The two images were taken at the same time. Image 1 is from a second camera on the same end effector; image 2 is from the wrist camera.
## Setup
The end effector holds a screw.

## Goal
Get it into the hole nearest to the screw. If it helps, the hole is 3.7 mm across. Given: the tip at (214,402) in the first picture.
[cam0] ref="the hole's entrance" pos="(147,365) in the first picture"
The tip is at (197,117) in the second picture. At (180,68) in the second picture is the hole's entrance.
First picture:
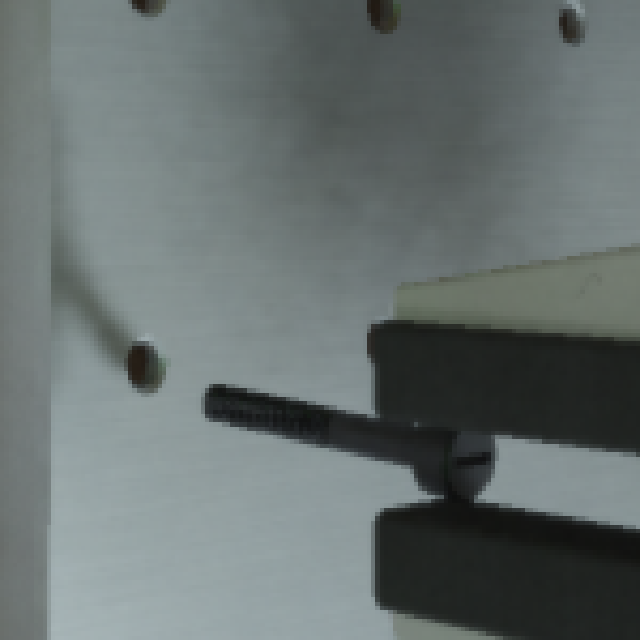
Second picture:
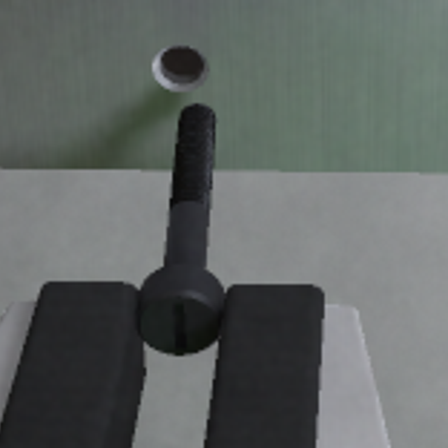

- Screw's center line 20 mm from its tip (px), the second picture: (182,296)

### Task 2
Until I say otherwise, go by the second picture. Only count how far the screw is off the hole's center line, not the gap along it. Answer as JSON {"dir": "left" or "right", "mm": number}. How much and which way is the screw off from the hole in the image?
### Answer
{"dir": "right", "mm": 2.1}

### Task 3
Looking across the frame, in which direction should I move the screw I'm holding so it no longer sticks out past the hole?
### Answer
To the left.
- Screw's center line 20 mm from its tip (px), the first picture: (437,452)
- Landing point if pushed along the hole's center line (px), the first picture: (147,392)
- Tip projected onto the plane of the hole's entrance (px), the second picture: (207,68)

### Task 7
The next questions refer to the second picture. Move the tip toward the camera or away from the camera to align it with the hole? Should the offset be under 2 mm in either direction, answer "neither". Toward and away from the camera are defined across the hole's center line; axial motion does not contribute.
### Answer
neither
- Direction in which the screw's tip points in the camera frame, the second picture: [-0.05, -0.46, 0.88]
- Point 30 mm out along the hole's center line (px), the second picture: (124,326)

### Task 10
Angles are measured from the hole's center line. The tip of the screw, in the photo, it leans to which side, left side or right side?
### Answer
left

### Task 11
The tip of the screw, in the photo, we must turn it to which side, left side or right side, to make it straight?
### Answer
right
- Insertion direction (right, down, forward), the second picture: [0.00, -0.45, 0.89]
